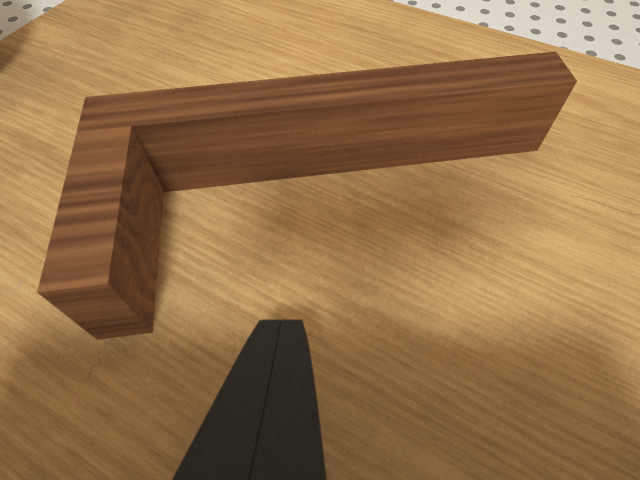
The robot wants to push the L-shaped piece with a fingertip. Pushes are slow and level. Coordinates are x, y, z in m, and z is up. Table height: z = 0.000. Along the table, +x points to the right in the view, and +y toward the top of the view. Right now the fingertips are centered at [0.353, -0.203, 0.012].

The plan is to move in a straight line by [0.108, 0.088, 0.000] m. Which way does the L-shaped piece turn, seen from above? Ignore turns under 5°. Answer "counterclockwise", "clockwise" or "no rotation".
no rotation
